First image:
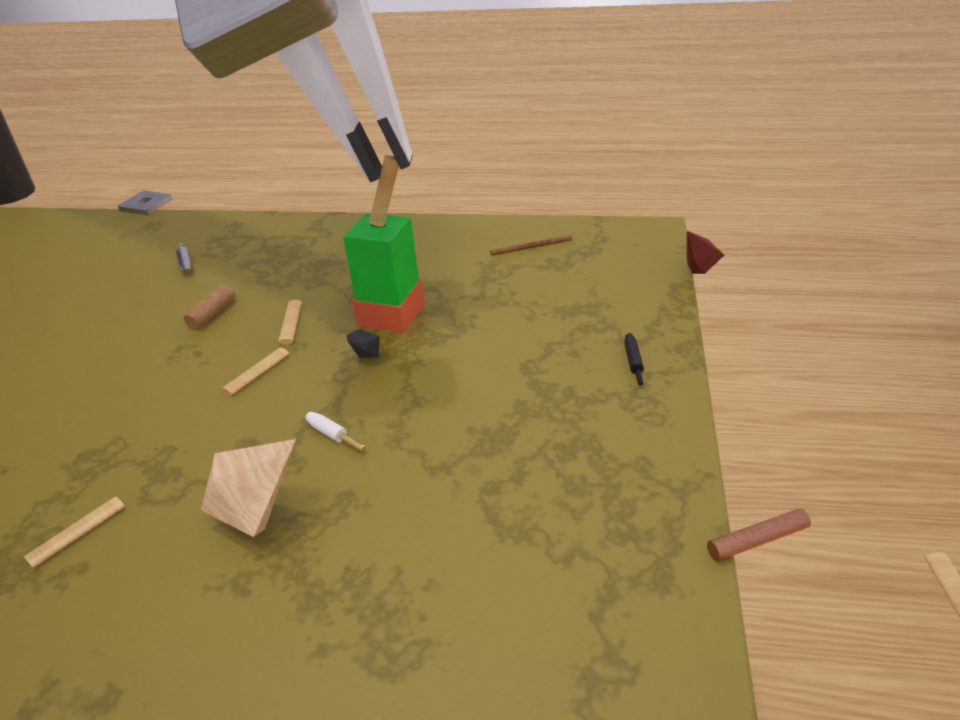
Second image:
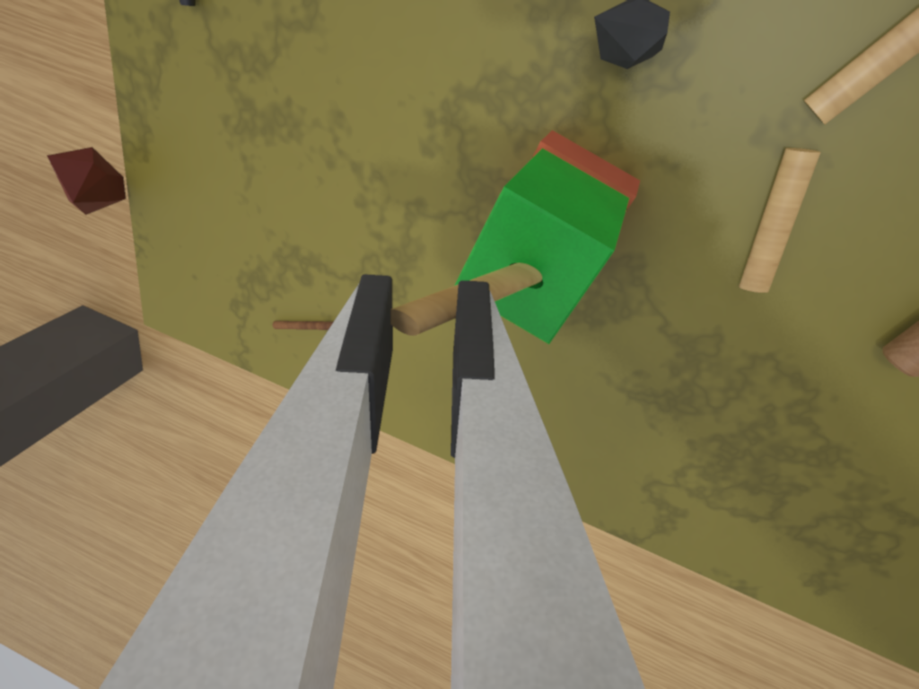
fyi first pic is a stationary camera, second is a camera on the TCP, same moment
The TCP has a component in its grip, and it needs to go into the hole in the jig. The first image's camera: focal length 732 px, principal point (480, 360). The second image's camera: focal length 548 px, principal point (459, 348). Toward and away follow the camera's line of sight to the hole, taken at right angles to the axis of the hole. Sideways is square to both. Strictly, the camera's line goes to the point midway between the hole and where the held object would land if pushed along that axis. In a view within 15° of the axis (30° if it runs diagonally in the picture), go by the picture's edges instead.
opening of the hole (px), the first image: (377, 225)
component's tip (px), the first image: (376, 223)
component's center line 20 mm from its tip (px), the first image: (382, 197)
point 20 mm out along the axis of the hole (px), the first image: (373, 196)
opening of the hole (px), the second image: (525, 276)
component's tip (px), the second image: (526, 272)
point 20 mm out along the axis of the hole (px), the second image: (506, 308)
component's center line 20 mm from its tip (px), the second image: (482, 290)
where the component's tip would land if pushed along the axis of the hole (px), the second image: (528, 270)
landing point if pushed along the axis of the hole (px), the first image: (376, 226)
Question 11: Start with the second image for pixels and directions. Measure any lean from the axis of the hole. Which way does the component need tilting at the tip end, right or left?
Left
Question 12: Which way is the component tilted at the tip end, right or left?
Right
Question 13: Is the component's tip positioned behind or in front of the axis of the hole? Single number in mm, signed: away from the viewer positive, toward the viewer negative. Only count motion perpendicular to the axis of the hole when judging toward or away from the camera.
-1.9
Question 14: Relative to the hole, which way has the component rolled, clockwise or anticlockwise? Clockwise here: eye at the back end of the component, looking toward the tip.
anticlockwise
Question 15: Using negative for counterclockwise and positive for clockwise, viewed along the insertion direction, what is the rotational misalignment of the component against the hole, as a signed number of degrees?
-20°
